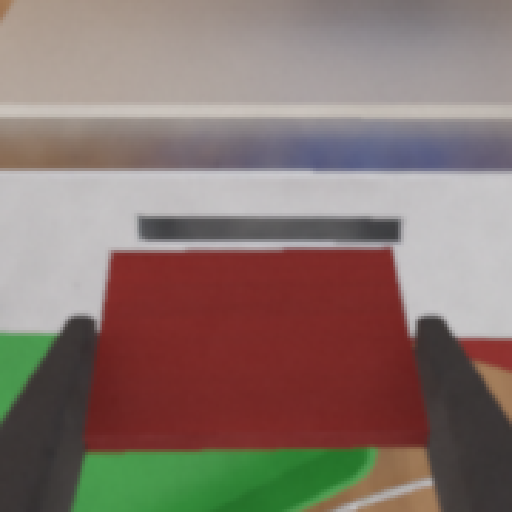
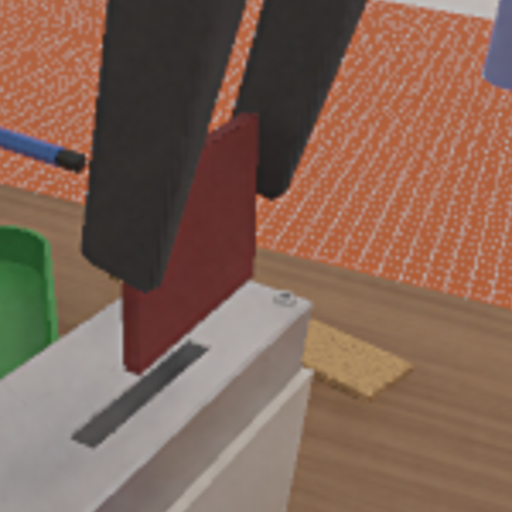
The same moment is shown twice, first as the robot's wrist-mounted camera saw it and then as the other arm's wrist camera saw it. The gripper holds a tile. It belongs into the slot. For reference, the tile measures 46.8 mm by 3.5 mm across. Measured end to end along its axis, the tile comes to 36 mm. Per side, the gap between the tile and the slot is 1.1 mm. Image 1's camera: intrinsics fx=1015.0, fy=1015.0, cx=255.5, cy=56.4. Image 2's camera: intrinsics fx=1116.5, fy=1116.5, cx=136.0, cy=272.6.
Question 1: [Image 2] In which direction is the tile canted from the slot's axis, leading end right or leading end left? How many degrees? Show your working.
Leading end at x=194, y=320
20 mm back along its center line: x=193, y=228
If it were straight, that would be at x=207, y=229
The difference has a component of 13.6 px left
At about 5.23 px/mm, that's 13.6 / 5.23 = 2.6 mm
Its rear end leans asin(2.6 / 20) = 7° that way, so its leading end points right
Answer: Right, 7°

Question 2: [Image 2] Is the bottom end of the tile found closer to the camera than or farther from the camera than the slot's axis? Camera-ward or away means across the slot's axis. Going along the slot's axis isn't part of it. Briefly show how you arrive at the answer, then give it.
Image 2: leading end at x=194, y=320, slot at x=144, y=388
Image 1: leading end at x=252, y=255, slot at x=268, y=231
Let g be the gap along the axis, d the offset away from image 2's camera, and s the offset to the right in image 2
s ≈ 8.2 mm
In image 2 it looks 14.4 mm out along the axis: 0.85 g + 0.53 d - 0.01 s = 14.4
In image 1 it looks -2.6 mm across the axis (right is positive): -0.88 d - 0.48 s = -2.6
Solving: g = 18.0 mm, d = -1.5 mm
Answer: Closer

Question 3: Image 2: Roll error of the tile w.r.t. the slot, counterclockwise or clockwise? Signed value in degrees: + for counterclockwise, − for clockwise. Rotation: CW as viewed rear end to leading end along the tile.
-1

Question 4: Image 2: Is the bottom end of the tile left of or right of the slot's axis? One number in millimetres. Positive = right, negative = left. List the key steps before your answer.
Leading end at x=194, y=320, slot at x=144, y=388
Gap along the axis ≈ 18.0 mm
Pushed straight in, it lands at x=183, y=397
Its miss has a component of 39.7 px right
Scale that way ≈ 4.84 px/mm
Offset = 39.7 / 4.84 = 8.2 mm
Answer: 8.2
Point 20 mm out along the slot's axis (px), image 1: x=265, y=302
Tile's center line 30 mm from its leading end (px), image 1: x=256, y=404
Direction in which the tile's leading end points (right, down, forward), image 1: [-0.02, -0.54, 0.84]
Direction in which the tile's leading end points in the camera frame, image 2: [0.03, 0.90, 0.44]
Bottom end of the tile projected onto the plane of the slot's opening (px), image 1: x=256, y=194
